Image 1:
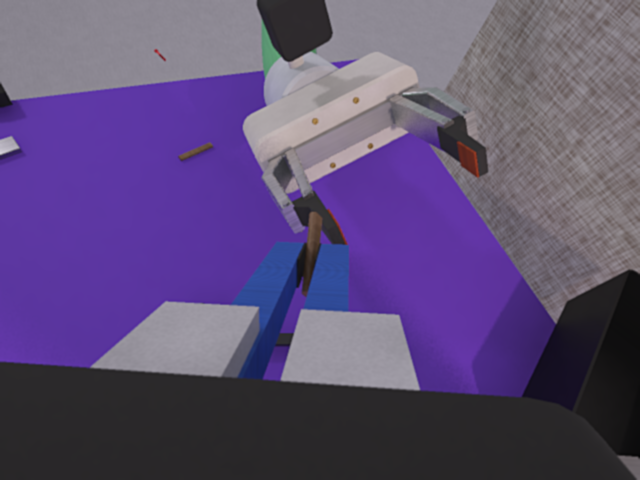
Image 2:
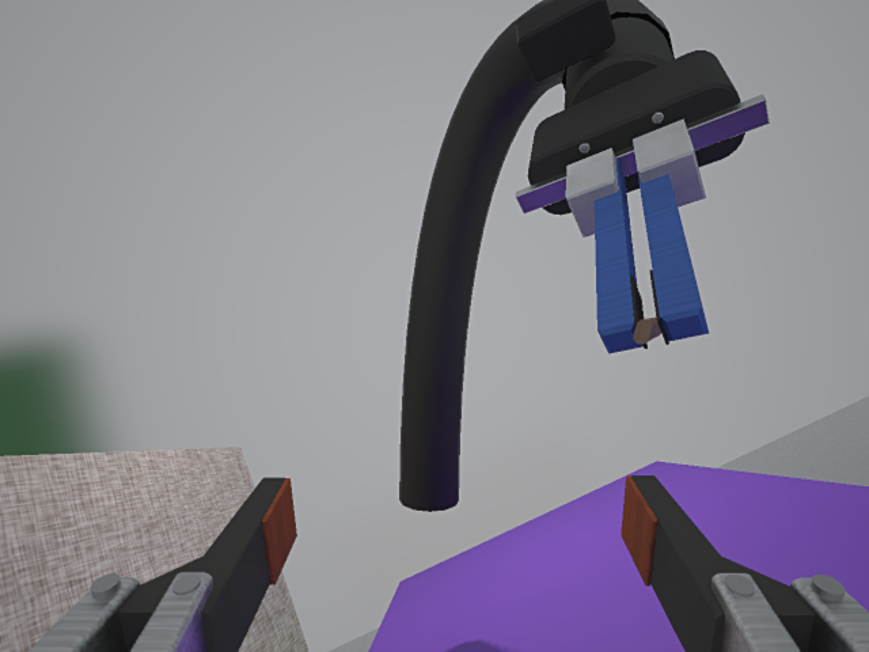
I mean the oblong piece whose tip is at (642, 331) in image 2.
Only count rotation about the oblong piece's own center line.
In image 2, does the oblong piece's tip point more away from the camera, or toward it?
toward
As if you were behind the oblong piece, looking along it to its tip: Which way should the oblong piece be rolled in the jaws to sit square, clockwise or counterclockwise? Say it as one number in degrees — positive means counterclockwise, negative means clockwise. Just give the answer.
-30
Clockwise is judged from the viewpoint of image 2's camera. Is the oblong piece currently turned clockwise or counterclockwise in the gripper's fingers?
clockwise
